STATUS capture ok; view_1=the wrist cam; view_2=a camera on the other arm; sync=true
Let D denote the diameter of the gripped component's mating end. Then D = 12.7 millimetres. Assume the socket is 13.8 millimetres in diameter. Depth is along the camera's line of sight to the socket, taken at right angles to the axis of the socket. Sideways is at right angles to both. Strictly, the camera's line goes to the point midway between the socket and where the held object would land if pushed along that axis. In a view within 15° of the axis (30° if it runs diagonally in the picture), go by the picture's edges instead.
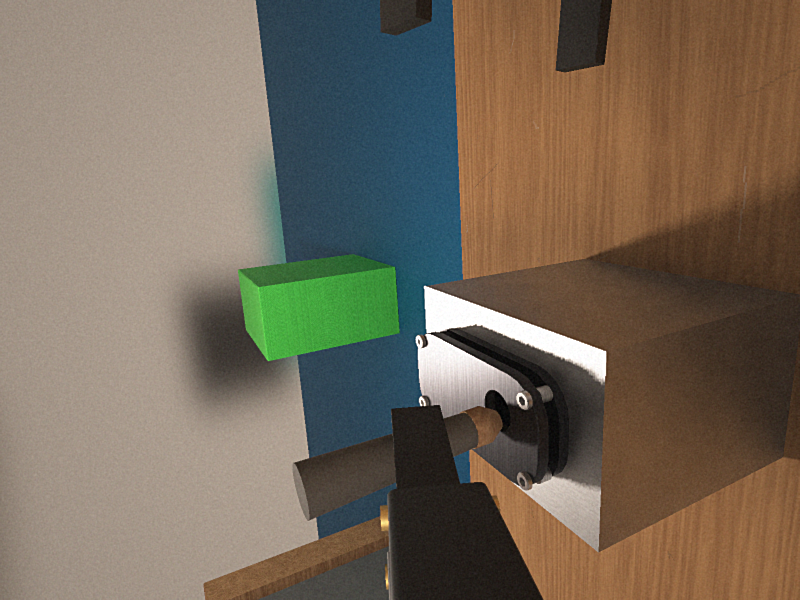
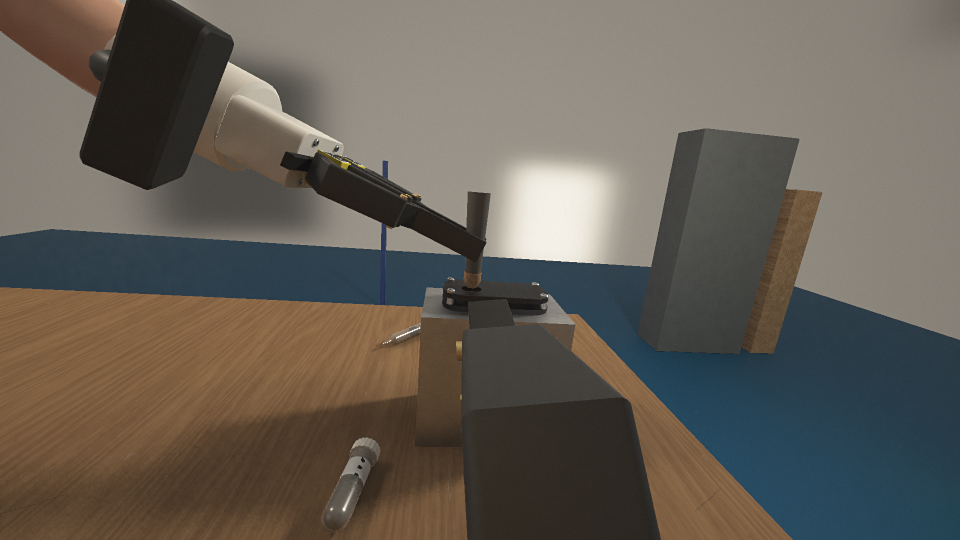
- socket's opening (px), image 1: (497, 410)
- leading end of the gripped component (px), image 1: (496, 419)
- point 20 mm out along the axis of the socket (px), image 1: (446, 426)
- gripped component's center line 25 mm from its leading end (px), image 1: (432, 443)
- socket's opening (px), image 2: (471, 288)
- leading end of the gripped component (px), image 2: (471, 287)
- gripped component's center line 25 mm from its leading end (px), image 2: (474, 253)
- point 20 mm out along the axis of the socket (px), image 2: (473, 262)
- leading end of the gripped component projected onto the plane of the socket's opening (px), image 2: (471, 287)
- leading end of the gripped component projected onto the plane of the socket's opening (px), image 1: (496, 419)
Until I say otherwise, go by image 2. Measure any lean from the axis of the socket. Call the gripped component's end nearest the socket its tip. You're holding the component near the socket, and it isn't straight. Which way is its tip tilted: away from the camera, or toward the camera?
toward
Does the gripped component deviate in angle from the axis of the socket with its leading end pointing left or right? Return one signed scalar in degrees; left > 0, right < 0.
0
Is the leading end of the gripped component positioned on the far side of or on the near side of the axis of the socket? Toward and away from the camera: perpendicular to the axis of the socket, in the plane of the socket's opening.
far side
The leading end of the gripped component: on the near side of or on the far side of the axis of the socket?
far side
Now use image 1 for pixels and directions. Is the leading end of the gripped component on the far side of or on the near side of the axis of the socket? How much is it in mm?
far side, 2.1 mm
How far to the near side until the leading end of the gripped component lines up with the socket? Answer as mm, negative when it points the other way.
2.1
